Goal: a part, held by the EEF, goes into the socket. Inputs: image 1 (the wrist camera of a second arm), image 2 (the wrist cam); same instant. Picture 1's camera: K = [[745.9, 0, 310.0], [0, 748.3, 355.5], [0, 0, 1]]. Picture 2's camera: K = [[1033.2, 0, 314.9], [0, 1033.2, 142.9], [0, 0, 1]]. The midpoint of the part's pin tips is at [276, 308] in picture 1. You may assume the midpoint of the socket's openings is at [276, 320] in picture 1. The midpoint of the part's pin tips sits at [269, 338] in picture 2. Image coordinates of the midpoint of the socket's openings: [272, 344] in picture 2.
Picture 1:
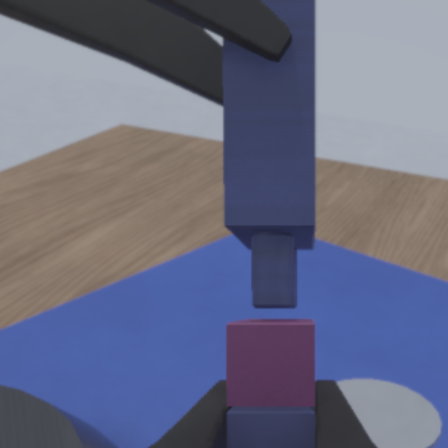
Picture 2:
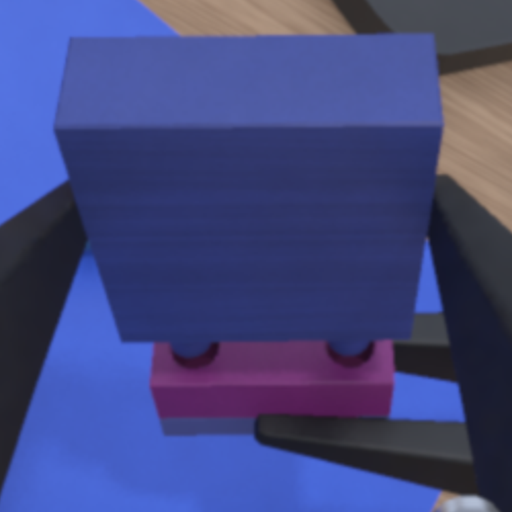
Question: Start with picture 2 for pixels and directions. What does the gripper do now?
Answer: It's lined up and straight, so guide it straight in.

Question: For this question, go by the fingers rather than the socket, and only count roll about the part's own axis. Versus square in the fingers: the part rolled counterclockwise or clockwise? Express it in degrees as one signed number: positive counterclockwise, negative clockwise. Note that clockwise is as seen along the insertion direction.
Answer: 0
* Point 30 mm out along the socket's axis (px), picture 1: [275, 167]
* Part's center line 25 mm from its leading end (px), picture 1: [276, 181]
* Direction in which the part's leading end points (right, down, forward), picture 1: [0.00, 1.00, 0.06]
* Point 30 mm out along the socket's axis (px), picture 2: [266, 257]
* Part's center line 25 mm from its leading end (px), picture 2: [264, 265]
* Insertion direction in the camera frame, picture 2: [0.00, 0.62, 0.79]
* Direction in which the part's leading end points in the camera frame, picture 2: [0.00, 0.61, 0.79]
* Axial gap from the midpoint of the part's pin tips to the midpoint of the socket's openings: 2.4 mm
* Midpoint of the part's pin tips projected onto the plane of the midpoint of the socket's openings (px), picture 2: [270, 344]
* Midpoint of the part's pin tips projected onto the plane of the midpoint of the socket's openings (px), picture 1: [276, 320]

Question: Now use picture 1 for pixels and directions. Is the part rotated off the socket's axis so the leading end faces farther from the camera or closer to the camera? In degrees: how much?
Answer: 0°

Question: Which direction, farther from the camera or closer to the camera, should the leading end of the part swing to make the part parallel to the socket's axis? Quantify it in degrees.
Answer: 0°
